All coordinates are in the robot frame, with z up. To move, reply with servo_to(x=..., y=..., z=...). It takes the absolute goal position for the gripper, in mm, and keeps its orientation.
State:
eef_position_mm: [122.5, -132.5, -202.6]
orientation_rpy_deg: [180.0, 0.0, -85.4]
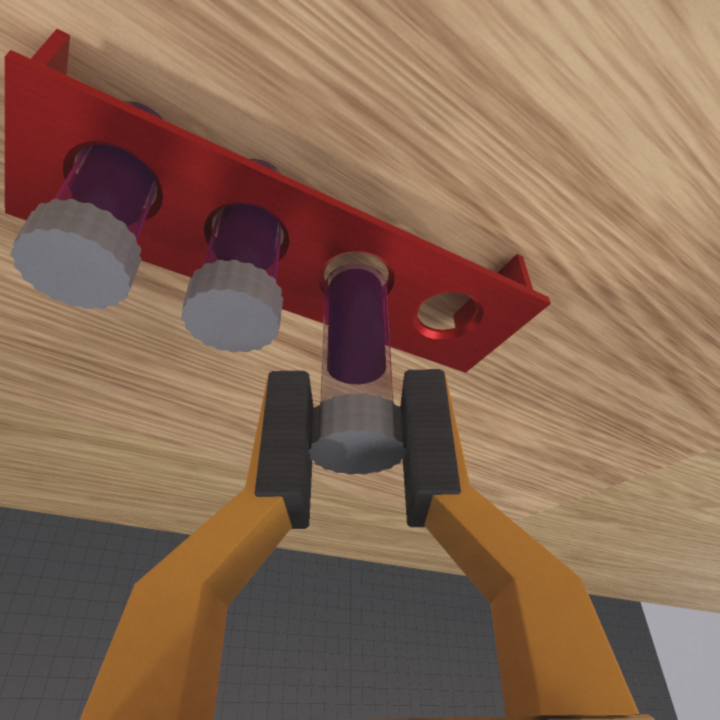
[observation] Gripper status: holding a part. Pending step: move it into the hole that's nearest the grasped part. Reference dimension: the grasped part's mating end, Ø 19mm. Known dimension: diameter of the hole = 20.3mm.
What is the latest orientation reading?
[180.0, 0.0, -85.4]

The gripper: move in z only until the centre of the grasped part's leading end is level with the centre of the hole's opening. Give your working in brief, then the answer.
Now at [122.5, -132.5, -202.6]
Move by [0.0, 0.0, -1.8]
x: 122.5 + 0.0 = 122.5
y: -132.5 + 0.0 = -132.5
z: -202.6 - 1.8 = -204.4
Answer: servo_to(x=122.5, y=-132.5, z=-204.4)
